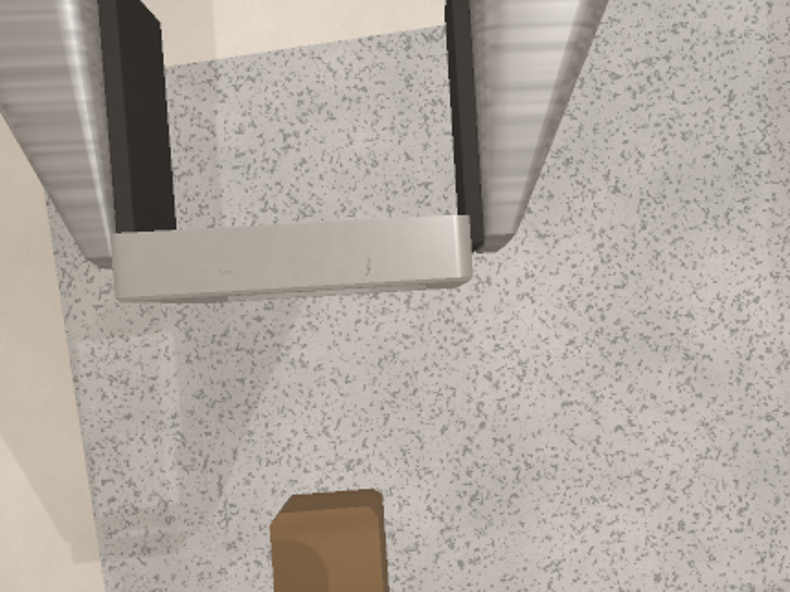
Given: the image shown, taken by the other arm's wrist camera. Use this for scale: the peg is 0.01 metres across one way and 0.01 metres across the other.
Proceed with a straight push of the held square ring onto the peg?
Yes. It's lined up and straight, so slide it straight on.
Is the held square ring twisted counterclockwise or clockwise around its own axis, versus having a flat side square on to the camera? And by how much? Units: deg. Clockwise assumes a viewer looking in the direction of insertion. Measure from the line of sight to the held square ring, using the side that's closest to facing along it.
Clockwise, 6°
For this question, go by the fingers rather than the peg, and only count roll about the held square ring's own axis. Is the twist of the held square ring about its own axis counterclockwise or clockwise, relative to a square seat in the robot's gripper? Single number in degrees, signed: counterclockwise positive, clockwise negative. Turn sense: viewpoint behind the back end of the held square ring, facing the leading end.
0
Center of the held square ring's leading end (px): (316,293)
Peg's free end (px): (328,500)
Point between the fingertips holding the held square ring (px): (314,259)
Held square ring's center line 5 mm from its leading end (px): (312,240)
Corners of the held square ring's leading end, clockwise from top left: (110,302), (474,280), (458,288), (200,303)
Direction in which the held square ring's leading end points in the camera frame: [0.06, 1.00, 0.04]
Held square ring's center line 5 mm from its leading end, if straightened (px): (312,240)
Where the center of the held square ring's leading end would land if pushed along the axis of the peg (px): (331,506)
